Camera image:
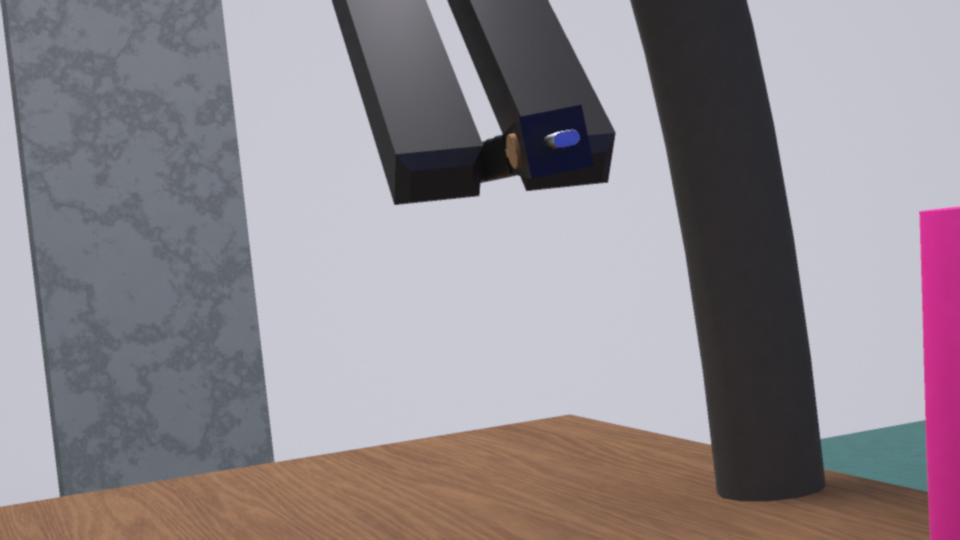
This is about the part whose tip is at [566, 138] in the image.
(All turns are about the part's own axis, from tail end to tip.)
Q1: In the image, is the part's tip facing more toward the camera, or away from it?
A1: toward
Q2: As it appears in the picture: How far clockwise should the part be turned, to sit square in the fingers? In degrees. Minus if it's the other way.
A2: 6
